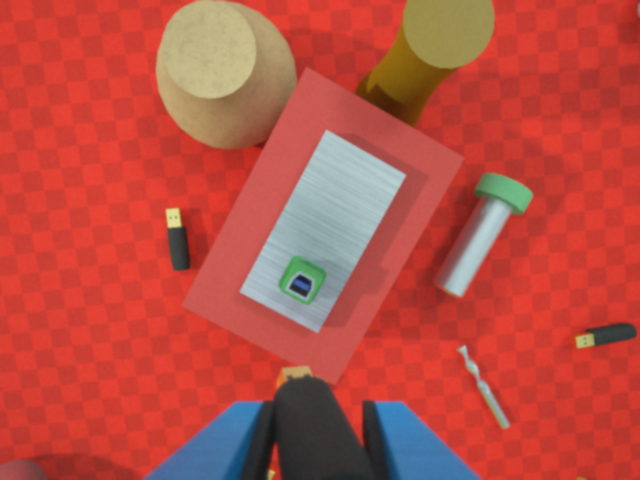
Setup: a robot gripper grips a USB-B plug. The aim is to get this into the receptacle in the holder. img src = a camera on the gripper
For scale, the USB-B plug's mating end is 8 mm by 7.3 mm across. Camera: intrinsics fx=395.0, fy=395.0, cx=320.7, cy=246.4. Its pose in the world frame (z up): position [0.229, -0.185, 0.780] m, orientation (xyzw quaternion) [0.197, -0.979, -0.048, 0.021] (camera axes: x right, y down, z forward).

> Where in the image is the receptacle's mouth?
[301, 285]
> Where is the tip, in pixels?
[295, 383]
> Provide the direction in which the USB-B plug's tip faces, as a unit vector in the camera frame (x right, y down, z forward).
[-0.19, -0.04, 0.98]
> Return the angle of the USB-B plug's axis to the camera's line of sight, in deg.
22
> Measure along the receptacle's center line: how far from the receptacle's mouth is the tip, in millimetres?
Can't tell exactly when looking along the axis: about 81 to 99 mm. A look from the side would settle it.
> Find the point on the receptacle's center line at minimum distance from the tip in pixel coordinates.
[290, 365]
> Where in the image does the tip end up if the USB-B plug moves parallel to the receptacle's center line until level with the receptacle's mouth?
[303, 294]
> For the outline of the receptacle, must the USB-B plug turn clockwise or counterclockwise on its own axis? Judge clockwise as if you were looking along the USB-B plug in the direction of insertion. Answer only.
Clockwise
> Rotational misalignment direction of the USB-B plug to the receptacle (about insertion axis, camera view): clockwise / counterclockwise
counterclockwise
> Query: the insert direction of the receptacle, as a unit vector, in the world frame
[0.00, 0.00, -1.00]
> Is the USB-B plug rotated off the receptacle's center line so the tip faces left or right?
Left
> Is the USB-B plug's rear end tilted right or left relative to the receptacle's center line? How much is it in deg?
10° right
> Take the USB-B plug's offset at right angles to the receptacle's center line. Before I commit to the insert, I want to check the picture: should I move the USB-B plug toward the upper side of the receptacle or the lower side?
Move it toward the upper side in the picture.
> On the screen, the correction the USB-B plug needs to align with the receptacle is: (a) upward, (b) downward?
(a) upward
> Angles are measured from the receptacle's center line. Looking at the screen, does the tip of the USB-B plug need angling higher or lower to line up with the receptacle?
Higher
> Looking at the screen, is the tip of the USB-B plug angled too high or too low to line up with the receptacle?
Too low
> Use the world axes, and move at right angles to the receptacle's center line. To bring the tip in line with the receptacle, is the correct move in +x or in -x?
+x
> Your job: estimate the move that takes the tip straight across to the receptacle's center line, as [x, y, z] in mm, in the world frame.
[2.4, -3.4, 0.0]
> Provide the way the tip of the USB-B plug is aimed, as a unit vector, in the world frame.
[0.13, 0.12, -0.98]
